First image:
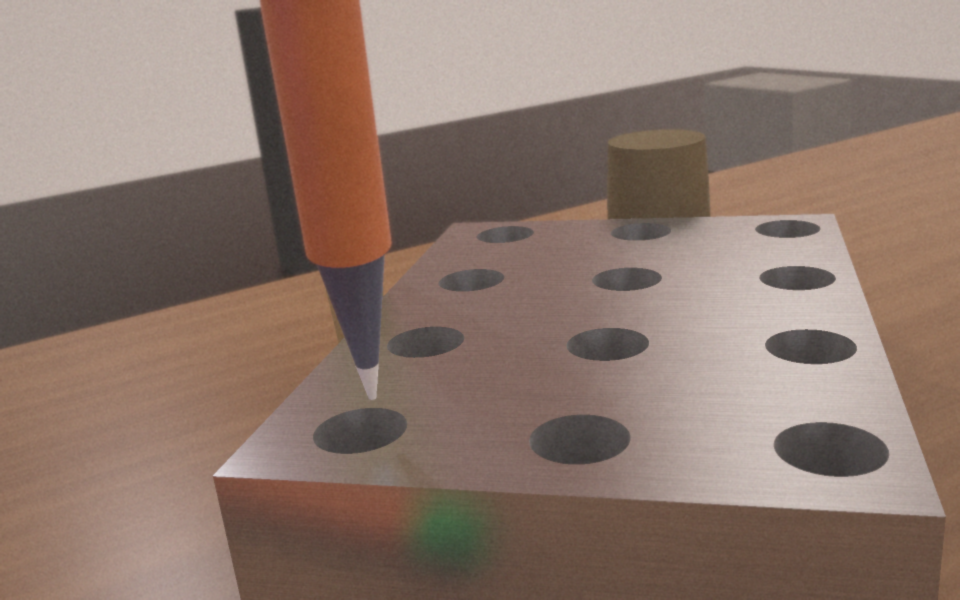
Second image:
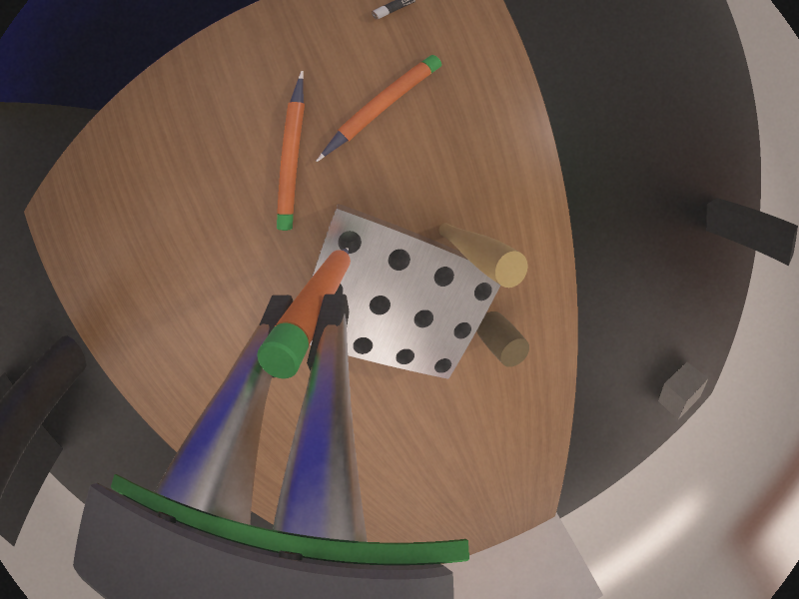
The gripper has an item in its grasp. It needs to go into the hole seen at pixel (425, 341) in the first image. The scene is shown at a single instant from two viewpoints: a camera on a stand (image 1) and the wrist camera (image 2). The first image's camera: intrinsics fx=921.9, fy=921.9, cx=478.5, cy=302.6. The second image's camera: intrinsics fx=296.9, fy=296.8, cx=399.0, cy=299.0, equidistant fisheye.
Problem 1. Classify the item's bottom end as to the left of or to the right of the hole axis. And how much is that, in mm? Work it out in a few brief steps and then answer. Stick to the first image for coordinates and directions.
Leading end at (372, 397), hole at (425, 341)
Gap along the axis ≈ 7.4 mm
Pushed straight in, it lands at (377, 432)
Its miss has a component of 59.2 px to the left
Scale that way ≈ 4.69 px/mm
Offset = 59.2 / 4.69 = 12.6 mm
Answer: 12.6 mm left
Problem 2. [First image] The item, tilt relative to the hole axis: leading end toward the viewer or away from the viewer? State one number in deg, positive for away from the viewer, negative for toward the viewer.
10
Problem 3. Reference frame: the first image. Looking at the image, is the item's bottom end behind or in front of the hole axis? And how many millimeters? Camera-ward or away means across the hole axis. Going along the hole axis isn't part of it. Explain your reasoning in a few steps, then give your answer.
The first image: leading end at (372, 397), hole at (425, 341)
The second image: leading end at (347, 248), hole at (399, 259)
Let g be the gap along the axis, d the offset away from the first image's camera, and s the offset to the right in the first image
s ≈ -12.6 mm
In the first image it looks -9.2 mm out along the axis: 0.92 g + 0.38 d + 0.01 s = -9.2
In the second image it looks -28.3 mm across the axis (right is positive): 0.84 d - 0.54 s = -28.3
Solving: g = 7.4 mm, d = -41.8 mm
Answer: 41.8 mm in front
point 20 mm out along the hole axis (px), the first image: (415, 261)
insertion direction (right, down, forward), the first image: [0.09, 0.93, 0.35]
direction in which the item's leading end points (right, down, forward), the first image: [0.07, 0.86, 0.51]
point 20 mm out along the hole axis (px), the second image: (404, 267)
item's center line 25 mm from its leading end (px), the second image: (341, 257)
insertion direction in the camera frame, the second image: [-0.18, -0.40, 0.90]
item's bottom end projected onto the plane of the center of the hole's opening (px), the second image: (347, 246)
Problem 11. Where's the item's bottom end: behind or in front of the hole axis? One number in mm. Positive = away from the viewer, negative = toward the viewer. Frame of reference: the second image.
-26.3
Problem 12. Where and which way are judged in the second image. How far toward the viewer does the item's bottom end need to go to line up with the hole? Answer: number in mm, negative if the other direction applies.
-26.3
